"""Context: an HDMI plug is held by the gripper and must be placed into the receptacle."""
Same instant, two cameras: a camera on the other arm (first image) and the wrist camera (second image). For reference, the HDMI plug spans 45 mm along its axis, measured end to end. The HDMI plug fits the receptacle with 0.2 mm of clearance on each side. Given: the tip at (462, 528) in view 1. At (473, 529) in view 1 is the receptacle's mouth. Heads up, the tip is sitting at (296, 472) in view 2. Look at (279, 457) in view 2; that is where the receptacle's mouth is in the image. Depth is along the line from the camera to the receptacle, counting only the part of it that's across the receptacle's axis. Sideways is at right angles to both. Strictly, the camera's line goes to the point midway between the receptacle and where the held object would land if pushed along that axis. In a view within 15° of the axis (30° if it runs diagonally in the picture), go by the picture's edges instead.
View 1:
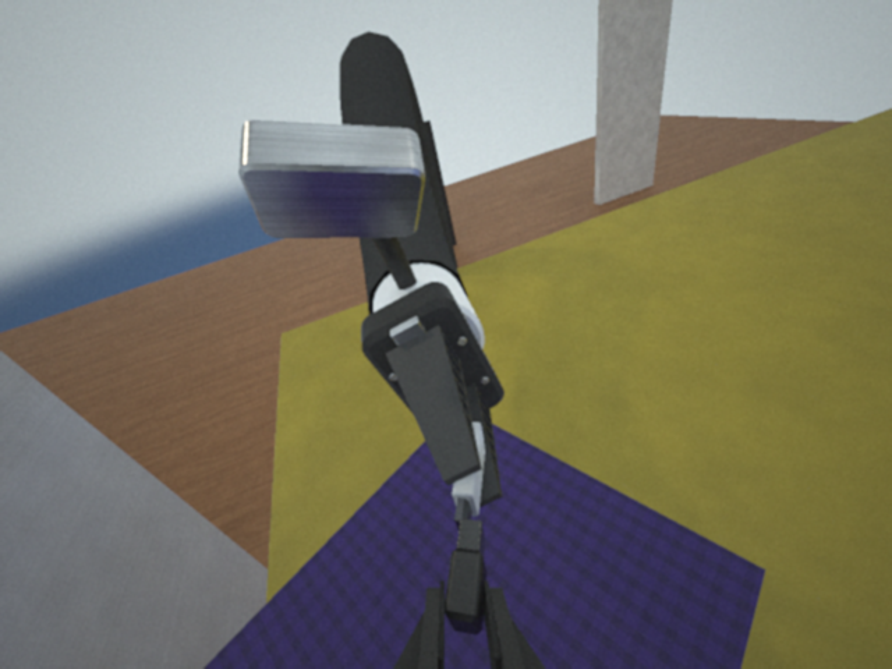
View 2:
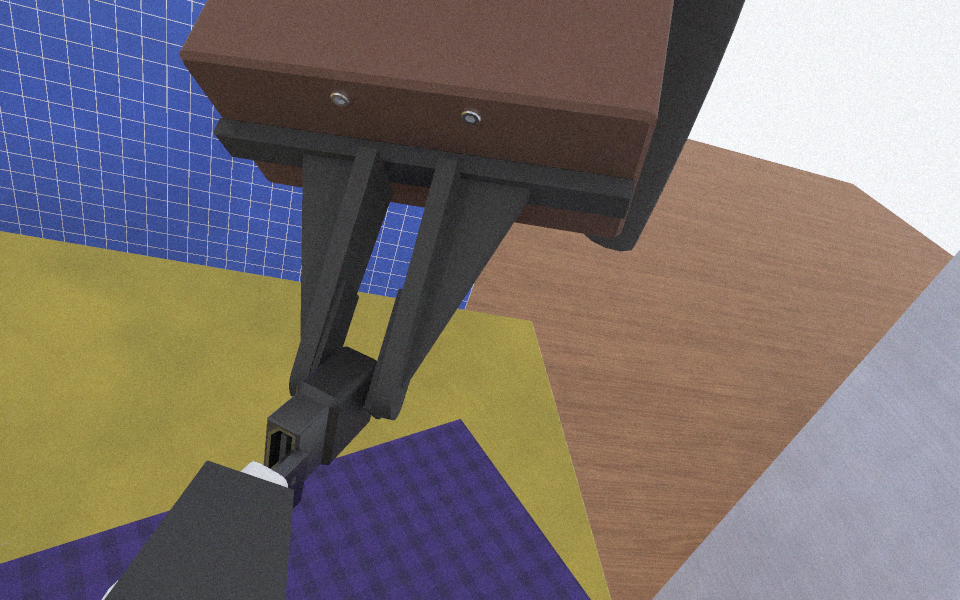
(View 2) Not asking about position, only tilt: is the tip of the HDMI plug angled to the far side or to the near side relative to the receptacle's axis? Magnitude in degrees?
0.0°
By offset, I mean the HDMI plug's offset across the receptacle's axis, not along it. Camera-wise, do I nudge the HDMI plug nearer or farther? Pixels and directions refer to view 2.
farther
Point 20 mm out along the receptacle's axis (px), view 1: (478, 479)
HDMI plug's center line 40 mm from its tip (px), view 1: (474, 439)
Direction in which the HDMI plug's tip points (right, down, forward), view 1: [-0.17, 0.66, -0.73]
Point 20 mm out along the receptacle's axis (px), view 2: (205, 526)
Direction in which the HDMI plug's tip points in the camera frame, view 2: [0.37, -0.38, 0.85]
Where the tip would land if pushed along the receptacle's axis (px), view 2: (296, 471)
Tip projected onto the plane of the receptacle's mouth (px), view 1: (462, 529)
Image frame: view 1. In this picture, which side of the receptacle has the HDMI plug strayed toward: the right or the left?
It has strayed toward the left.
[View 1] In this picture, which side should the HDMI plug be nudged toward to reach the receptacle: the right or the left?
It should be nudged toward the right.
